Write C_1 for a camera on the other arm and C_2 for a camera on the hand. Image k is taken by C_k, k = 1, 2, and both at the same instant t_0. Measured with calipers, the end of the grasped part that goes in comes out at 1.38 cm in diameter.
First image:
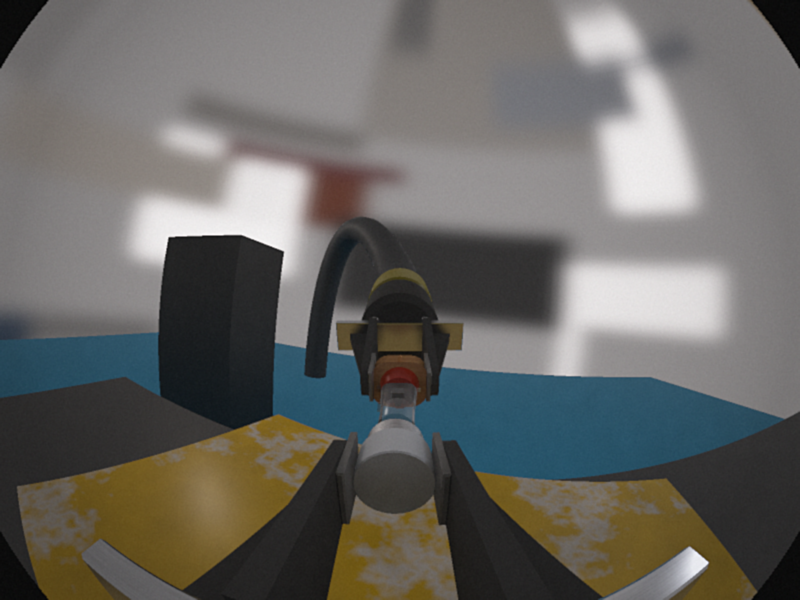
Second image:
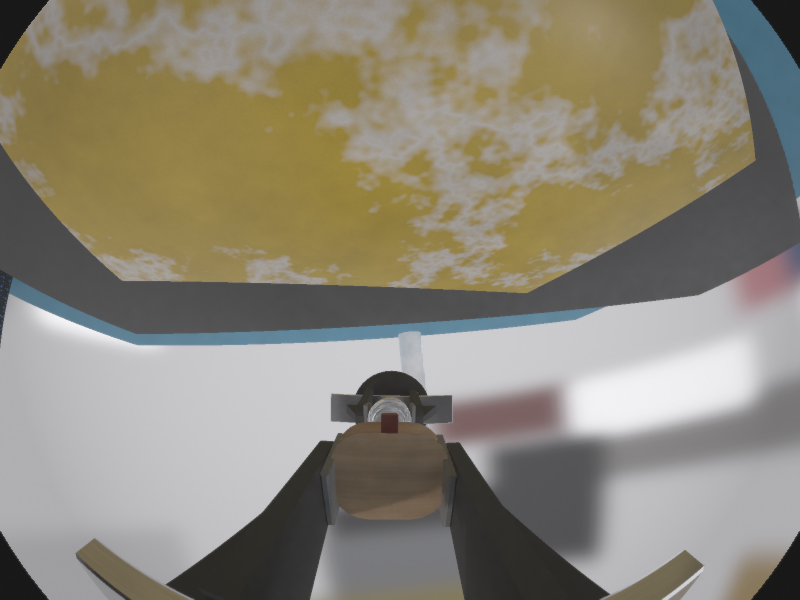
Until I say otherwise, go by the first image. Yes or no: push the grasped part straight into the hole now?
No. Swing the grasped part's back end 7° away from the camera, pivoting on its tip. Then push it straight in.
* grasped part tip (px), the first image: [396, 428]
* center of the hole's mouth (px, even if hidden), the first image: [395, 443]
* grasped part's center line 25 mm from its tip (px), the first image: [398, 399]
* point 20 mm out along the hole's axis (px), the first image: [396, 419]
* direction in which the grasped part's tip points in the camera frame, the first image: [-0.03, 0.11, -0.99]
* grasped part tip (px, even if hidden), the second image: [388, 426]
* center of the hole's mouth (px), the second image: [389, 422]
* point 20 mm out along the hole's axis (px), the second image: [387, 429]
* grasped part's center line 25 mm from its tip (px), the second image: [388, 445]
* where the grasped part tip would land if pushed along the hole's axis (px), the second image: [389, 422]
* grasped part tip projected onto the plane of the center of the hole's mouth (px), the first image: [395, 443]
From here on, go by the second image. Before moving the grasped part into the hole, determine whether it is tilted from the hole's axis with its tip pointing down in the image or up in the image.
up
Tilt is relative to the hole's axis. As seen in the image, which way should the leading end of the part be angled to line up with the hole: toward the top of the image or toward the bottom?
bottom
